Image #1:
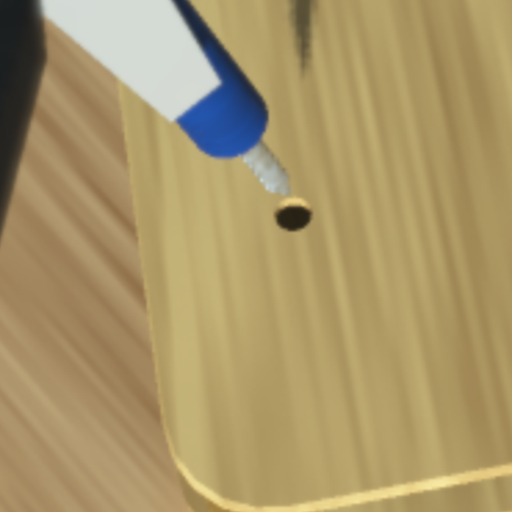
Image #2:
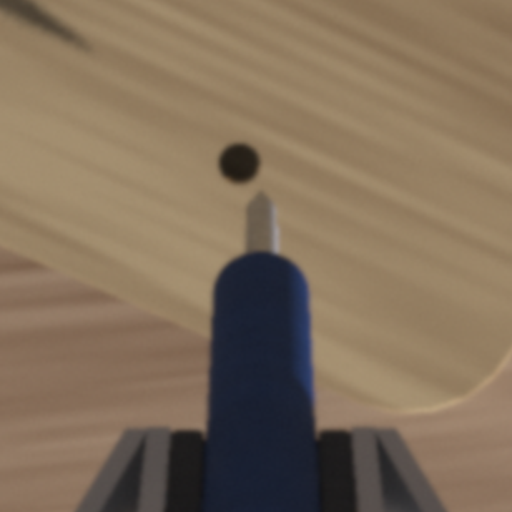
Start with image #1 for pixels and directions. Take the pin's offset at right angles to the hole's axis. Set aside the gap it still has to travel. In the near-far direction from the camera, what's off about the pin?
It's too near the camera.
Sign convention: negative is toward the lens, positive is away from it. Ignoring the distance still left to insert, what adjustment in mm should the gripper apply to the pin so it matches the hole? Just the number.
2.0
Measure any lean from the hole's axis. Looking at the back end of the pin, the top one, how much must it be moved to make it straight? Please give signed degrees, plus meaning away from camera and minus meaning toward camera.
+4°
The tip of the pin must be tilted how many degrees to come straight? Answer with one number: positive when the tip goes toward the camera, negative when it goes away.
+4°
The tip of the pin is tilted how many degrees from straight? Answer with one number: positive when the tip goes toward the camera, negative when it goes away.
-4°
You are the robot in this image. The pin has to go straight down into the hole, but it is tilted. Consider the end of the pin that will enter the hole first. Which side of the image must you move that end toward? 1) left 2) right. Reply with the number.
1
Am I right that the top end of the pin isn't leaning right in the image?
Yes
